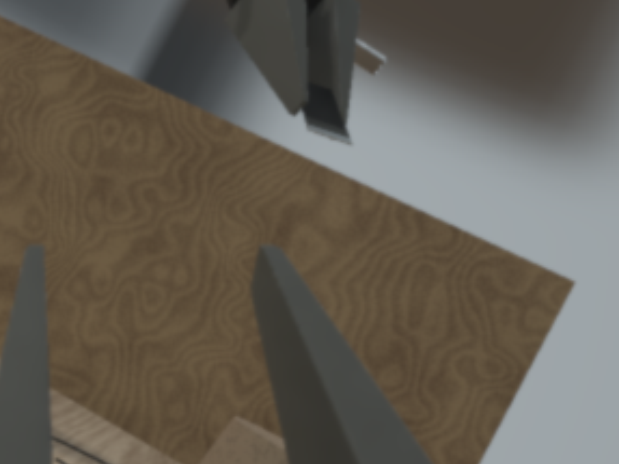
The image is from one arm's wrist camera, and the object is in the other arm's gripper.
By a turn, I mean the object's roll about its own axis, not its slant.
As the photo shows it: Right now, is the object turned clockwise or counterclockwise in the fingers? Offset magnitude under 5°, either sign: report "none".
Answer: counterclockwise

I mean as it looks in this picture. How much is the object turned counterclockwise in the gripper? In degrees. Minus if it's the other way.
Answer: 12.3

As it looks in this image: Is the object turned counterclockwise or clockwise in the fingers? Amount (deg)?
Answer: 12.3° counterclockwise

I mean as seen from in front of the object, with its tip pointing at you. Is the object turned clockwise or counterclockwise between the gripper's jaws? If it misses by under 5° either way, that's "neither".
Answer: counterclockwise
